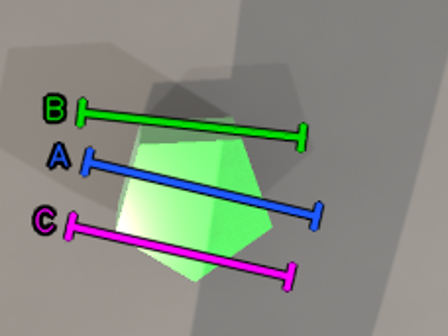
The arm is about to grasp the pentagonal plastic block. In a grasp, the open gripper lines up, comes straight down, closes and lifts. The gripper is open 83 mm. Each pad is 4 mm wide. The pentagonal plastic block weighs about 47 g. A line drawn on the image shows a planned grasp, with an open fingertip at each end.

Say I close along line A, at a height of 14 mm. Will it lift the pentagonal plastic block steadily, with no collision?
Yes.
